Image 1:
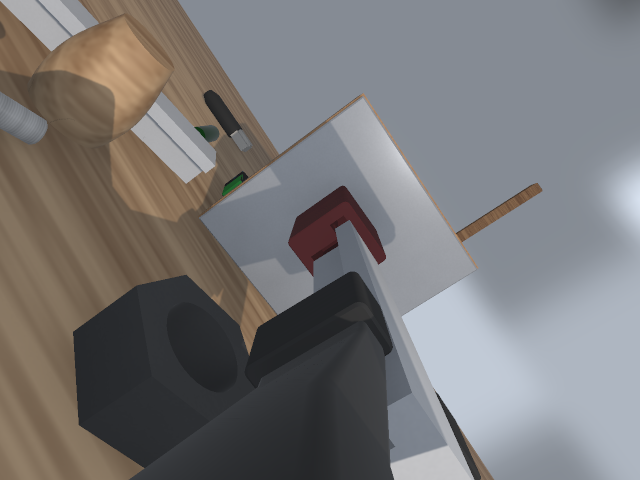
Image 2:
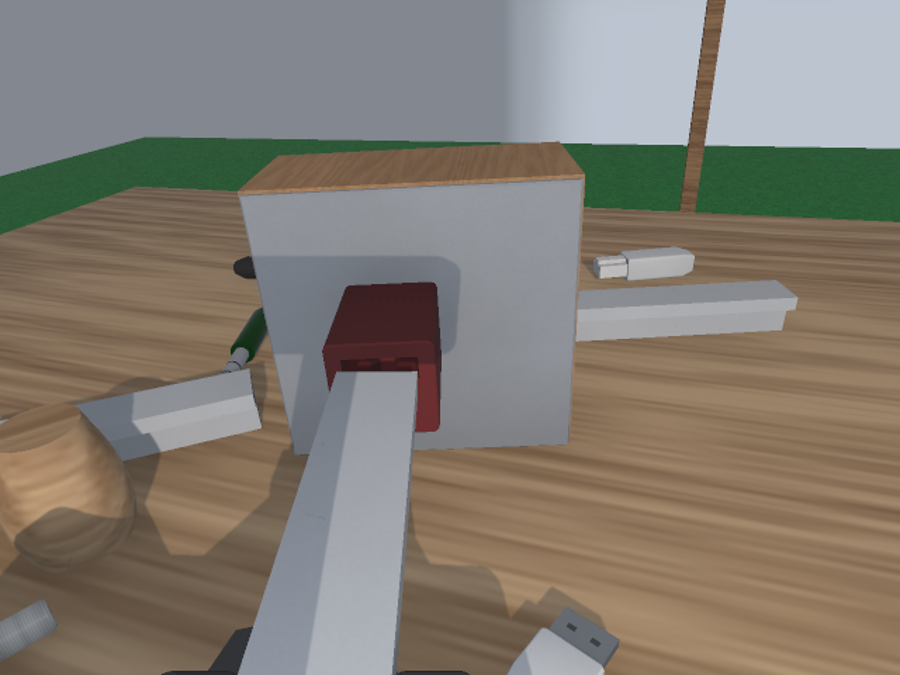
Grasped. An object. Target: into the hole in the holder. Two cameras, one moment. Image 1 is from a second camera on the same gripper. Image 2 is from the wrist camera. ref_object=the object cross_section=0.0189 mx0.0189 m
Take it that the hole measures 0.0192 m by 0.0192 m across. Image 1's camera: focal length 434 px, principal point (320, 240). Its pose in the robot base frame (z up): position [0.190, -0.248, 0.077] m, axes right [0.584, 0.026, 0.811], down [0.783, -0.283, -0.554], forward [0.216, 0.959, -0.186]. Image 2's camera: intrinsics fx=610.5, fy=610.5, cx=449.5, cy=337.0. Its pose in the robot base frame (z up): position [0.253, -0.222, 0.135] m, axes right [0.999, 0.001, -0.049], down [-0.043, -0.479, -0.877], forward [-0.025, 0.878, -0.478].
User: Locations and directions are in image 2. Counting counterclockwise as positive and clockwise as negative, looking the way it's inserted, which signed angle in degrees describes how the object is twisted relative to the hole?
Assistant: -3°
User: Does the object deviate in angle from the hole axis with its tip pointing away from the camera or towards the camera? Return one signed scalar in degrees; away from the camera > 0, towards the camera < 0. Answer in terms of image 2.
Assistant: 3
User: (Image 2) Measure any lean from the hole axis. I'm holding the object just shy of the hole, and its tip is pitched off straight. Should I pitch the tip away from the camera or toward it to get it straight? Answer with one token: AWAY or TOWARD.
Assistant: TOWARD
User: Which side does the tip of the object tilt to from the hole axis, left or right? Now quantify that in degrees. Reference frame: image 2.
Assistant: 0°
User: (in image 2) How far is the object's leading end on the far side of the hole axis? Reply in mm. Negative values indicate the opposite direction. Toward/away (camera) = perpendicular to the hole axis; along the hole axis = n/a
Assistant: -1.4
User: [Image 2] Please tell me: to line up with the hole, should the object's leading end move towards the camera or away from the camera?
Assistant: Away
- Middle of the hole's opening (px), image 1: (337, 250)
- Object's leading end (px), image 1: (340, 255)
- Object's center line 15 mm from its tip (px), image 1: (343, 269)
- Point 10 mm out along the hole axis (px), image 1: (337, 258)
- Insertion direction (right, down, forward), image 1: [0.03, -0.28, 0.96]
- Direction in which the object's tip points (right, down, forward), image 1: [-0.01, -0.27, 0.96]
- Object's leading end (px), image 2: (378, 406)
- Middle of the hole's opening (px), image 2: (382, 390)
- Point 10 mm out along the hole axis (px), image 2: (378, 414)
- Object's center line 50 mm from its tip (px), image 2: (349, 568)
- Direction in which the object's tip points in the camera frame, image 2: [-0.01, -0.44, 0.90]
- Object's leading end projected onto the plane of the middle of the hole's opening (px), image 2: (382, 386)
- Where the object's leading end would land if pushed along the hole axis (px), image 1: (340, 248)
